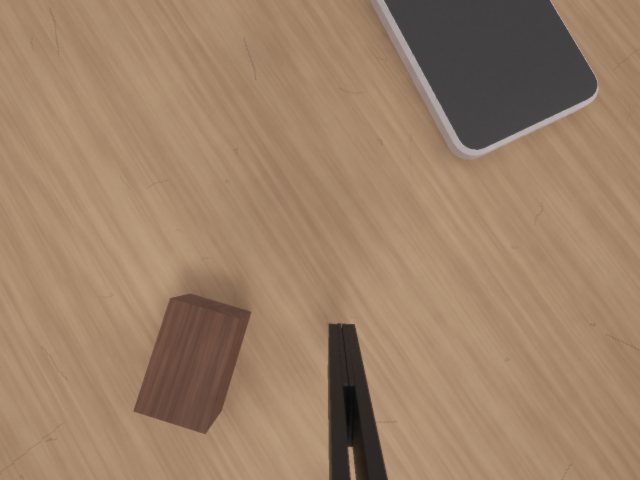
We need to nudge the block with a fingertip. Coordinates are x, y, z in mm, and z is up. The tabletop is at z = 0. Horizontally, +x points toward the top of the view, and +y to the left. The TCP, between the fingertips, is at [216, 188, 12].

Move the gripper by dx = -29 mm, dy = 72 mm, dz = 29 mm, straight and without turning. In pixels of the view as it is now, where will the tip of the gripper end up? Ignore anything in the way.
[104, 474]

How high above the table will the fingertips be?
41 mm

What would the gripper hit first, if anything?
Nothing

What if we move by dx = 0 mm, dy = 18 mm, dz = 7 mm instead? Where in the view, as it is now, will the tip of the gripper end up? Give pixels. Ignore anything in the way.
[293, 351]
